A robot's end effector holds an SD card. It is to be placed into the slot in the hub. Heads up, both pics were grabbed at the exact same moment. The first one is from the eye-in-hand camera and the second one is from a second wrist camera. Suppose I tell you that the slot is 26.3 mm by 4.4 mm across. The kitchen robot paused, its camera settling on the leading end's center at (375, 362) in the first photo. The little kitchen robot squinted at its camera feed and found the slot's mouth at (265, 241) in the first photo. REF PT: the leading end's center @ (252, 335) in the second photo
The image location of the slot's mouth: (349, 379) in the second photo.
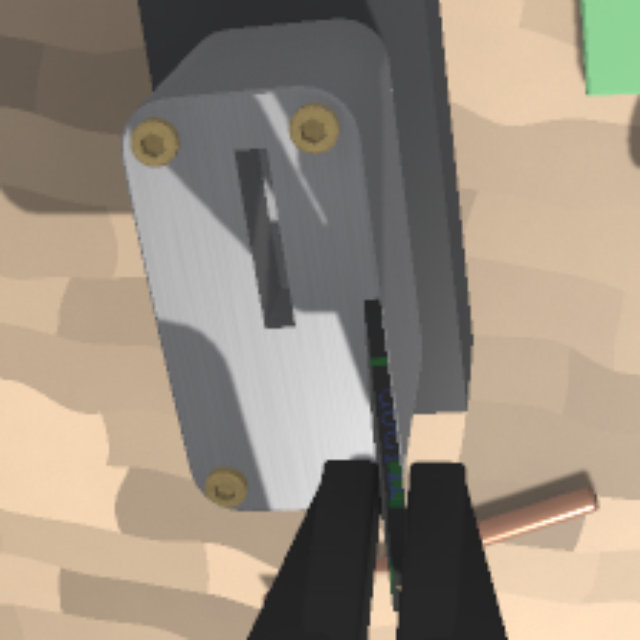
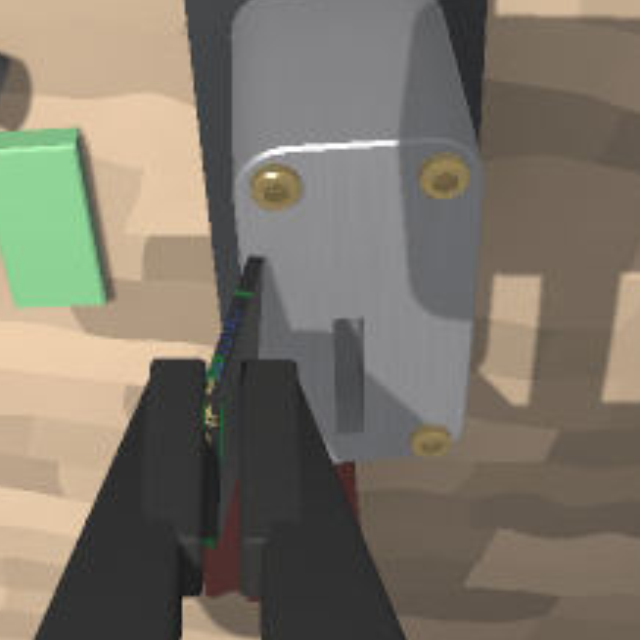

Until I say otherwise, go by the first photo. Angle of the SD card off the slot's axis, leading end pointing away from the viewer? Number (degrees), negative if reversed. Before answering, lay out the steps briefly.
Leading end at (375, 362)
30 mm back along its center line: (397, 545)
If it were straight, that would be at (347, 490)
The difference has a component of 47.7 px away from the viewer
At about 6.88 px/mm, that's 47.7 / 6.88 = 6.9 mm
Its rear end leans asin(6.9 / 30) = 13° that way, so its leading end points toward the viewer
Answer: -13
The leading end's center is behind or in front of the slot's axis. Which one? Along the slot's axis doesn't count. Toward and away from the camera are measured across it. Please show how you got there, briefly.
The first photo: leading end at (375, 362), slot at (265, 241)
The second photo: leading end at (252, 335), slot at (349, 379)
Let g be the gap along the axis, d the offset away from the first photo's camera, and s the offset to the right in the first photo
s ≈ 19.1 mm
In the first photo it looks 8.5 mm out along the axis: 0.44 g + 0.89 d - 0.12 s = 8.5
In the second photo it looks -7.3 mm out along the axis: 0.76 g - 0.58 d - 0.3 s = -7.3
Solving: g = 5.2 mm, d = 9.5 mm
Answer: Behind
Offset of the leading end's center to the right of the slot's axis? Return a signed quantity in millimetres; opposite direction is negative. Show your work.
Leading end at (375, 362), slot at (265, 241)
Gap along the axis ≈ 5.2 mm
Pushed straight in, it lands at (379, 344)
Its miss has a component of 140.6 px to the right
Scale that way ≈ 7.37 px/mm
Offset = 140.6 / 7.37 = 19.1 mm
Answer: 19.1
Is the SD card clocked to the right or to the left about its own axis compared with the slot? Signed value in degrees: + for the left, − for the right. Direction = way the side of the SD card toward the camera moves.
-5
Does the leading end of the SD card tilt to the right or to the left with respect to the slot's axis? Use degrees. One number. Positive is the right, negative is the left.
-15
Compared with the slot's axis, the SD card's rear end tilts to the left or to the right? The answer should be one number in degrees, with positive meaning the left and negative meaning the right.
-15
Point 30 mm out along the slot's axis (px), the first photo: (216, 347)
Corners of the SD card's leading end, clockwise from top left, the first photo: (363, 299), (380, 297), (386, 419), (371, 420)
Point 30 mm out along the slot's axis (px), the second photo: (366, 547)
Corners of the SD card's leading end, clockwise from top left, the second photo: (248, 255), (264, 256), (255, 409), (240, 408)
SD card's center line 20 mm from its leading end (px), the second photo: (228, 412)
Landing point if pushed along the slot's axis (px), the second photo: (251, 307)
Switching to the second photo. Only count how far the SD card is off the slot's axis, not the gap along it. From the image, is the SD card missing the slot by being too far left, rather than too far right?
Yes
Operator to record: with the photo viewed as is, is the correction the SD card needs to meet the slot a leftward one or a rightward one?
Rightward
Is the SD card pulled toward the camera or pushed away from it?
pulled
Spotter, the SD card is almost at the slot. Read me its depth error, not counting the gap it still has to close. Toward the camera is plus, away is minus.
+16.7 mm
